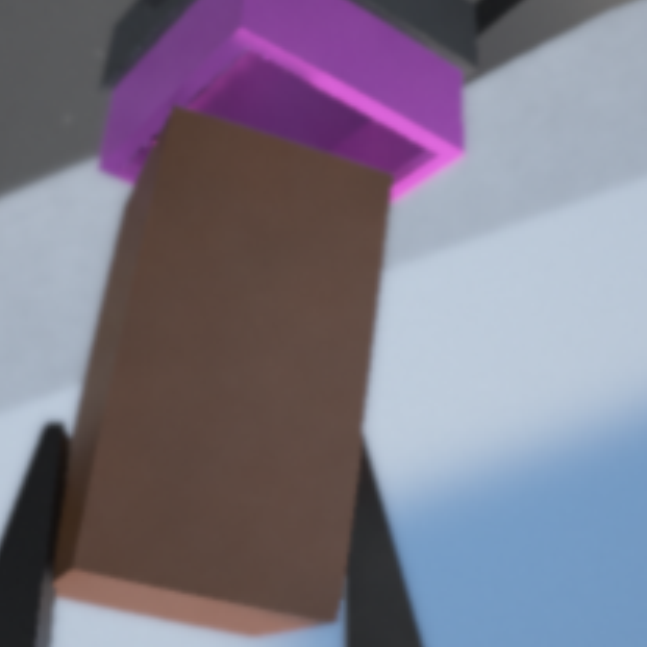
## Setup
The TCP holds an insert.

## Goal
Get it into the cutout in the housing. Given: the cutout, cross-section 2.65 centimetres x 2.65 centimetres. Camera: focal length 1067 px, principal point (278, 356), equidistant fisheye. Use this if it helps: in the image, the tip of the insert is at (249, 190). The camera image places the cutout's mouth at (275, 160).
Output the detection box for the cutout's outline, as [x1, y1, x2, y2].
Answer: [129, 56, 428, 244]
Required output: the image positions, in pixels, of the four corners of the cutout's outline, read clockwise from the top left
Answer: (129, 168), (248, 56), (428, 155), (297, 244)
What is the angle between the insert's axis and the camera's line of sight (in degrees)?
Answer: 60
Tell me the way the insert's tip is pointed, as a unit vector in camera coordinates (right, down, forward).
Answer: [0.15, -0.92, 0.36]
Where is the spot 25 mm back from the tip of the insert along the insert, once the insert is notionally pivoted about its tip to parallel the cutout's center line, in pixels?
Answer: (230, 376)
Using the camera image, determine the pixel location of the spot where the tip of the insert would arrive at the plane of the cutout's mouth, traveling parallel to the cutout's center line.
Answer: (253, 159)
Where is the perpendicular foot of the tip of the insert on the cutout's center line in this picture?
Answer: (272, 192)
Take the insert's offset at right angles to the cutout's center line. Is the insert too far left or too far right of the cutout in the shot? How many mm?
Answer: Left, 2.8 mm
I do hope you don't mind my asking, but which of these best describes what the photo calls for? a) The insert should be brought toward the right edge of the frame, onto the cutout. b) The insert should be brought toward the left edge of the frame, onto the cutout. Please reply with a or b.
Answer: a
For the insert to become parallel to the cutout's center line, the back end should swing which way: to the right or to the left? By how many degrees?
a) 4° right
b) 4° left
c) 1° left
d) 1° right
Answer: a
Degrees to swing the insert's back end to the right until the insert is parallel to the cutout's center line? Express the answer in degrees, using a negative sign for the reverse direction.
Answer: +4
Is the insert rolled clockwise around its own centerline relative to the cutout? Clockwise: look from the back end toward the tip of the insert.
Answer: No
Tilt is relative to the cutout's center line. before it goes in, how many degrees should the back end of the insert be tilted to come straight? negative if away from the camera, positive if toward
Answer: +6°
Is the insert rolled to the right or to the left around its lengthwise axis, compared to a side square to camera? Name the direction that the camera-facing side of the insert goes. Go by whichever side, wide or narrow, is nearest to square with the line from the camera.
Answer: Right
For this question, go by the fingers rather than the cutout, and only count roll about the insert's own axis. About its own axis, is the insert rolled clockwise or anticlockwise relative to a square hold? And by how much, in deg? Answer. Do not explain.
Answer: 20° clockwise
